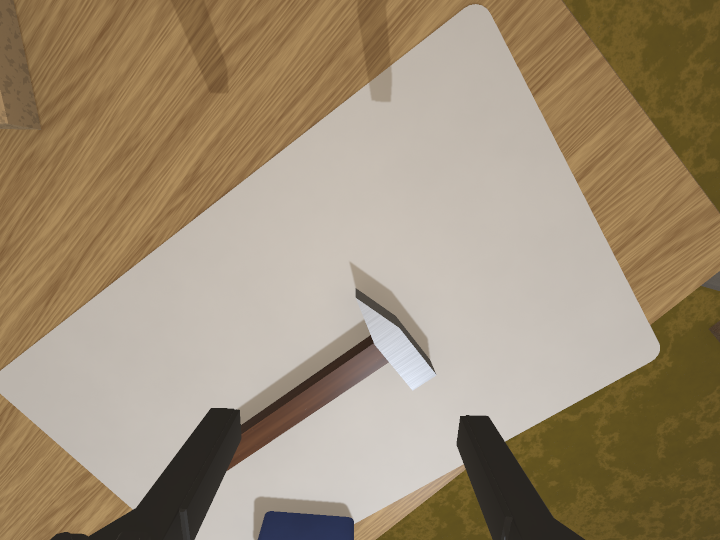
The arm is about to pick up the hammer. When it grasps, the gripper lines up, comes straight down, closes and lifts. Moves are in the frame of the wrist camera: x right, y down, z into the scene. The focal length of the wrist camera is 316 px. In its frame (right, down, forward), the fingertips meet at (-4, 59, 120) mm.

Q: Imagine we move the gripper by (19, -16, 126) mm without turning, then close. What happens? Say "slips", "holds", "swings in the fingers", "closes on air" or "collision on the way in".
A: holds

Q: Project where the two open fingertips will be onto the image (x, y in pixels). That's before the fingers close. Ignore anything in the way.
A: (326, 323) and (432, 327)

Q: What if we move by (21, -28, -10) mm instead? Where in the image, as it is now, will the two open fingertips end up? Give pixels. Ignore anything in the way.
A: (292, 357) and (528, 365)

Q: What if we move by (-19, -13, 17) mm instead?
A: (211, 374) and (401, 380)

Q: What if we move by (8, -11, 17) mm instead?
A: (273, 378) and (463, 383)

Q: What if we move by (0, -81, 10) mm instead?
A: (250, 212) and (450, 220)

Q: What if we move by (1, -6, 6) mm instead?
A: (249, 402) and (456, 408)

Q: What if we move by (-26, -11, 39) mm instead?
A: (218, 364) and (382, 369)
